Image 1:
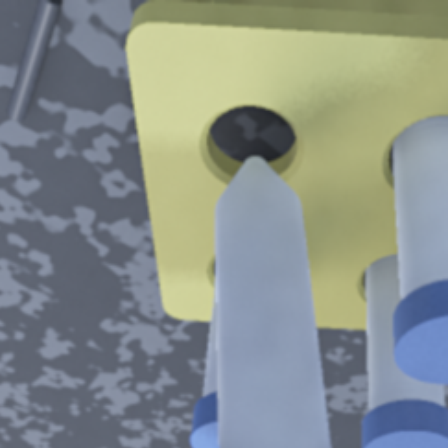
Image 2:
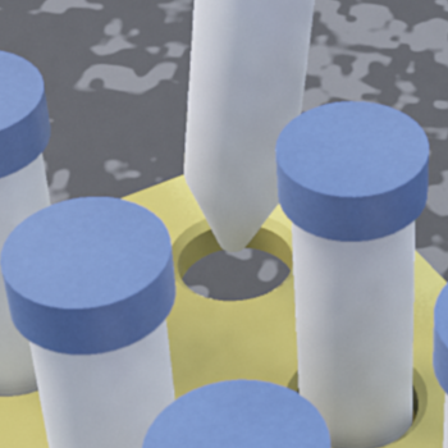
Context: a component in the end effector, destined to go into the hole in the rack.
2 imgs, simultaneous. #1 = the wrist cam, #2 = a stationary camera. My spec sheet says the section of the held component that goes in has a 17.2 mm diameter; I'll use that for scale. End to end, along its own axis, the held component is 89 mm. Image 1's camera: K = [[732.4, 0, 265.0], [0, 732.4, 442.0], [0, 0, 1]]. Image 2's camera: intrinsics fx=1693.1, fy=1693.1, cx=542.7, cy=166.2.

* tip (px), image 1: (255, 165)
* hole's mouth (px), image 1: (251, 149)
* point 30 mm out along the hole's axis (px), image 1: (242, 257)
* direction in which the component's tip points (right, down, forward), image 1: [-0.05, -0.83, 0.55]
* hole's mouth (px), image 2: (235, 255)
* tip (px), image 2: (232, 243)
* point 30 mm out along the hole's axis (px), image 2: (224, 113)
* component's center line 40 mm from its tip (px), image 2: (250, 53)
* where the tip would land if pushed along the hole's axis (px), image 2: (234, 260)
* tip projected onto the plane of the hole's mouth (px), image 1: (255, 152)

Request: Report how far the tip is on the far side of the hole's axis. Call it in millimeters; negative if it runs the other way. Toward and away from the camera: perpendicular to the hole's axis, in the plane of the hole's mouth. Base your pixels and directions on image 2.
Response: -1.1

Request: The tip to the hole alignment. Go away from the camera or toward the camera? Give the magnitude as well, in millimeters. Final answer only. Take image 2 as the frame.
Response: away, 1.1 mm

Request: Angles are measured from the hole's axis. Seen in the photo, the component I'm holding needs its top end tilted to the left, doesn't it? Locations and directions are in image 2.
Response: Yes

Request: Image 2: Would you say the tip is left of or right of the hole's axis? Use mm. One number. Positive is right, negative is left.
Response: -0.2

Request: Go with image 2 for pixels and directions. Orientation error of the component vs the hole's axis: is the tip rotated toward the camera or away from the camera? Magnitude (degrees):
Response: away, 3°

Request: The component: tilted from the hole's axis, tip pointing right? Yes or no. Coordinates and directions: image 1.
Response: no

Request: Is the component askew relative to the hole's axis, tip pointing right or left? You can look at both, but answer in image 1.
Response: left

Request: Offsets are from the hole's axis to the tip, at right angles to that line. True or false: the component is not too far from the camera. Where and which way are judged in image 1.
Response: False
